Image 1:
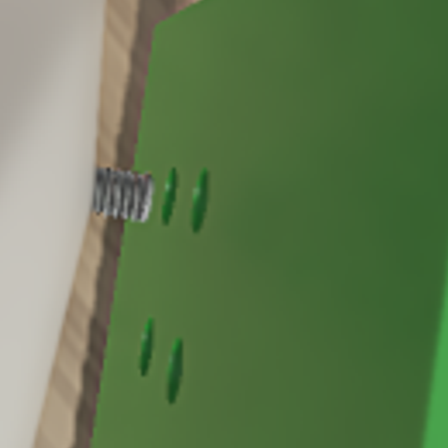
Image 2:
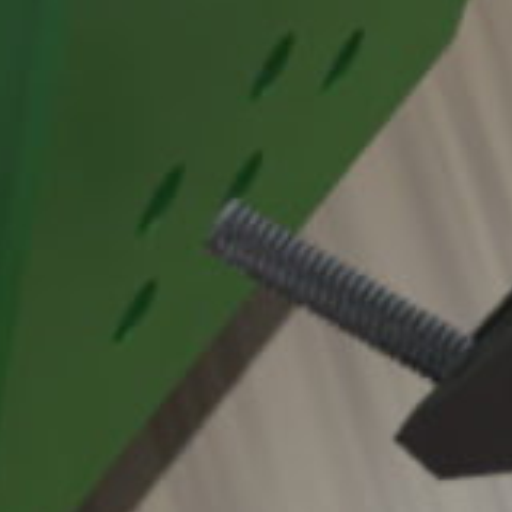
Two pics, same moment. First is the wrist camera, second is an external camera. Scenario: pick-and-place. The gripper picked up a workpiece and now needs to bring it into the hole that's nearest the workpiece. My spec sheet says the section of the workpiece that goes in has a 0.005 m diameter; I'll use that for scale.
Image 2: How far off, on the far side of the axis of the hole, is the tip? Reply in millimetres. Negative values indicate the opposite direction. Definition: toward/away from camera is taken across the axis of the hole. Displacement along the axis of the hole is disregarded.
-0.1
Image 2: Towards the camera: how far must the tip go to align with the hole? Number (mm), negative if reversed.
-0.1
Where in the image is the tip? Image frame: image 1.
(147, 197)
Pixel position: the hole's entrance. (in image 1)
(200, 200)
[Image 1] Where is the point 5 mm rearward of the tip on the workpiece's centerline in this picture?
(96, 189)
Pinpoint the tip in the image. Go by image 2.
(220, 225)
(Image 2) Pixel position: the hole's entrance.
(160, 200)
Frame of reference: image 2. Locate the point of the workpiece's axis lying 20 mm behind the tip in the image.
(441, 354)
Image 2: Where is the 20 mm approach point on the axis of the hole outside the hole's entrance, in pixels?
(378, 328)
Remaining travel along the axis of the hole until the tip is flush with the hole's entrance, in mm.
5.2 mm
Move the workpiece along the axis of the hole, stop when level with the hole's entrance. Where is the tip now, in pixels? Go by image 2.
(165, 193)
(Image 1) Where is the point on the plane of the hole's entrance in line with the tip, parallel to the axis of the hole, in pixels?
(200, 206)
